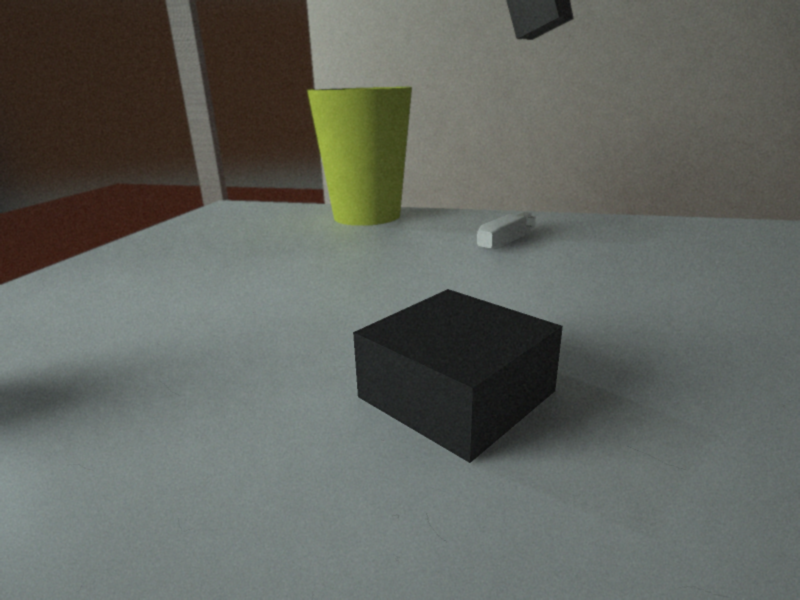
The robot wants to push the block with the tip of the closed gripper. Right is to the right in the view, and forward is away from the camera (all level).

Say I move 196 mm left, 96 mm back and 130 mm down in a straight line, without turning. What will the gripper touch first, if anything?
The table
